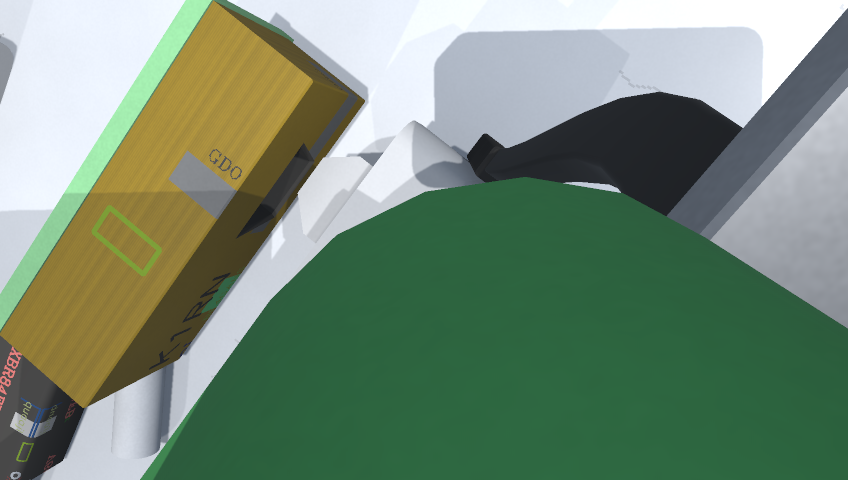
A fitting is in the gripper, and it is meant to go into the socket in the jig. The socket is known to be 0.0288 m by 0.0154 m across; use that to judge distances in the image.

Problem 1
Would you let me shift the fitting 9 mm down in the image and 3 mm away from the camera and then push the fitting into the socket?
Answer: Yes. It's already straight, so go ahead.
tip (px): (314, 175)
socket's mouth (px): (282, 190)
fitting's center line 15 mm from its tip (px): (357, 210)
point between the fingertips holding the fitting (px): (411, 249)
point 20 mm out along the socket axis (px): (339, 237)
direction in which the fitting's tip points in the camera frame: [-0.78, -0.62, 0.08]
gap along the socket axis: 5 mm
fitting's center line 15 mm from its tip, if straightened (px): (357, 210)
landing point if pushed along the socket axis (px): (300, 164)
